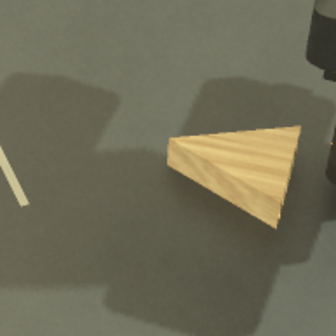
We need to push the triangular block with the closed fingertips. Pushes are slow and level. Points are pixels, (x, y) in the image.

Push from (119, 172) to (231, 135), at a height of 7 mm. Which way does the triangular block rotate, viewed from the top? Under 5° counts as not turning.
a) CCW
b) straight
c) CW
c

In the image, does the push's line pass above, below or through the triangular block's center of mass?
Above it

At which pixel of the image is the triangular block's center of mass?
(248, 168)

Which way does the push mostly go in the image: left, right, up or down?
right
